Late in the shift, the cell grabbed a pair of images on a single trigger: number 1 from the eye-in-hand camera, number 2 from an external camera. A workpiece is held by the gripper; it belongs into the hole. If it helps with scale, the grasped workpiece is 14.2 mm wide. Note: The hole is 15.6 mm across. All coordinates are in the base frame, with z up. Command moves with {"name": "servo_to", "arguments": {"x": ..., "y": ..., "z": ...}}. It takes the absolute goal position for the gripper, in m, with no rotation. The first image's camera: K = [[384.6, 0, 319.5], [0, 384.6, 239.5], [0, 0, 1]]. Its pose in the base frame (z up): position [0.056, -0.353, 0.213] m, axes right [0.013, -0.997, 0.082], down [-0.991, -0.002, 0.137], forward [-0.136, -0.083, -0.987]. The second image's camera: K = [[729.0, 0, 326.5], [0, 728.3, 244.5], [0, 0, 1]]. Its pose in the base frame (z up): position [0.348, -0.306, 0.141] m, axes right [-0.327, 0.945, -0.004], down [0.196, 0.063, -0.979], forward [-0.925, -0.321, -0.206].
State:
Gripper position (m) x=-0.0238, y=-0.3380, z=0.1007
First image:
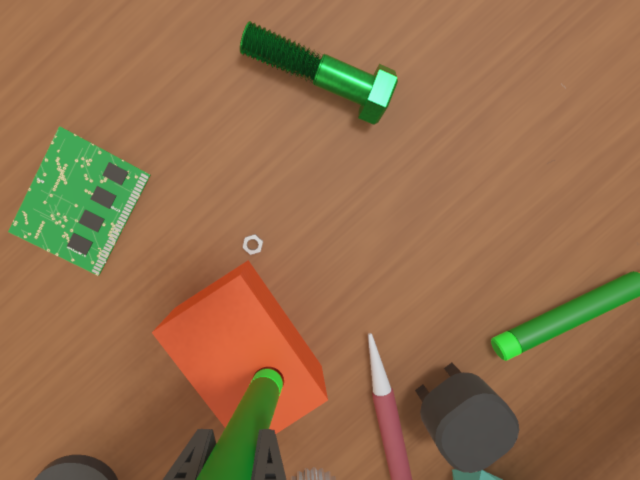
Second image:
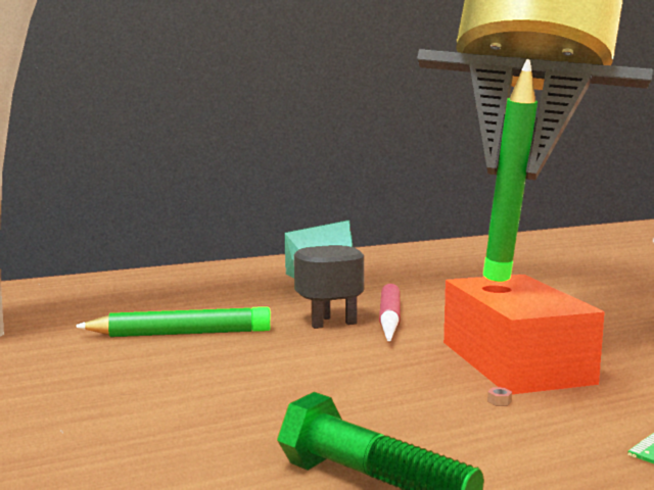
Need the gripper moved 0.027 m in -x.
{"name": "servo_to", "arguments": {"x": -0.0508, "y": -0.3380, "z": 0.1007}}
